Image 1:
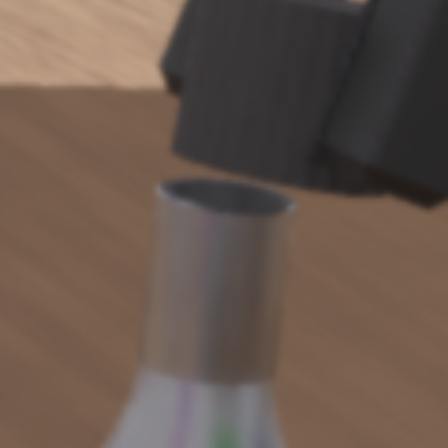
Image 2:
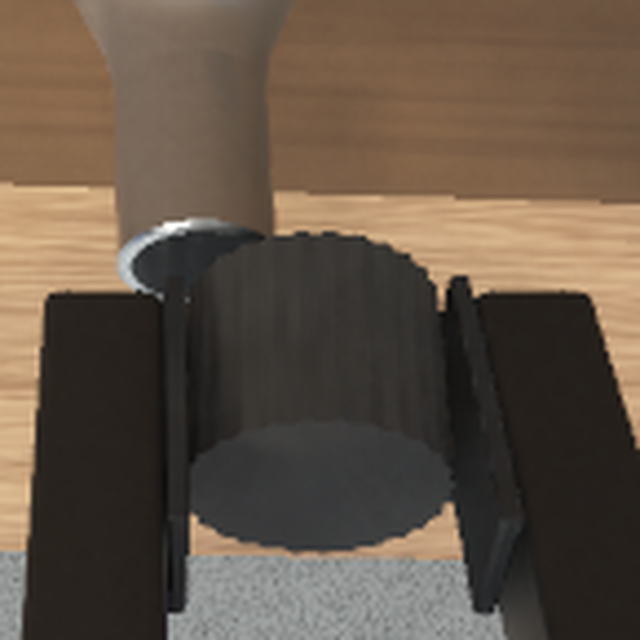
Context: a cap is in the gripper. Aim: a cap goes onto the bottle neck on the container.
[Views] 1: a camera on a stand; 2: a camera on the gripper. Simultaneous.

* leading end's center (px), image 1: [278, 173]
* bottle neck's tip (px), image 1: [226, 194]
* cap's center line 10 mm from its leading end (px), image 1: [303, 50]
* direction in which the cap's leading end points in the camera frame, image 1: [-0.21, 0.97, 0.15]
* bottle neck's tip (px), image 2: [197, 266]
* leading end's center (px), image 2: [310, 311]
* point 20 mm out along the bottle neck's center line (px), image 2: [206, 532]
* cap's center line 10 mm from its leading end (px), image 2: [313, 434]
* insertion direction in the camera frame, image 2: [0.00, -0.91, 0.41]
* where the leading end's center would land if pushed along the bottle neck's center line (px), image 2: [306, 264]
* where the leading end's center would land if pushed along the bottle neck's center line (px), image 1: [272, 218]

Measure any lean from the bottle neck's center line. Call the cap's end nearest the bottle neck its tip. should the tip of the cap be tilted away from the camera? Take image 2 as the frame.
no

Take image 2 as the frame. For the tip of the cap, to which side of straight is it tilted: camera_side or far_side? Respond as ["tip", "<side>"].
["tip", "far_side"]

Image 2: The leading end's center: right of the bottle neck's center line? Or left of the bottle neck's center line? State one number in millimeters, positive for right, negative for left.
7.8

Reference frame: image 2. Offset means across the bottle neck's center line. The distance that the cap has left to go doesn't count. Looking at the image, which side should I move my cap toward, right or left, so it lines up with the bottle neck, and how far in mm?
Left, 7.8 mm

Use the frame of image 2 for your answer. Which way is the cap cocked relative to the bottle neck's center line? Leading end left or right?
right
